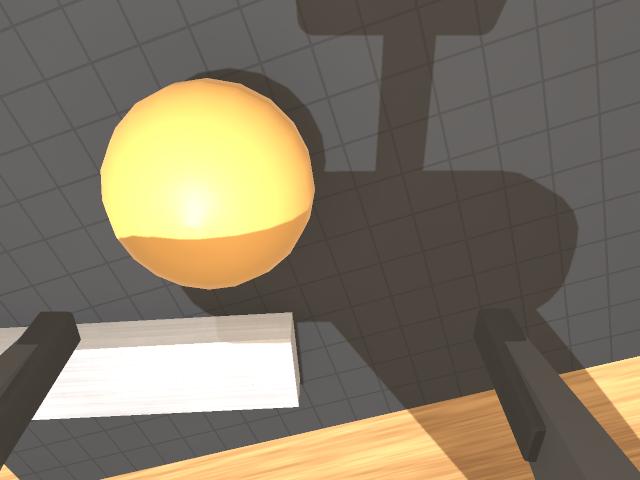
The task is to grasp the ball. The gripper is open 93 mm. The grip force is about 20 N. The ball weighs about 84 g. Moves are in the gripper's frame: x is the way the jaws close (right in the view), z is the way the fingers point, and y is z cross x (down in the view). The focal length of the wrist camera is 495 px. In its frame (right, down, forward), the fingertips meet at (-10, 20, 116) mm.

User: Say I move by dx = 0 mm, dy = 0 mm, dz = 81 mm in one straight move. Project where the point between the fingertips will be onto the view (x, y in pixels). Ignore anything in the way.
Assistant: (291, 186)

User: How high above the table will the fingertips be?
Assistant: 5 mm

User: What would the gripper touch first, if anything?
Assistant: The ball
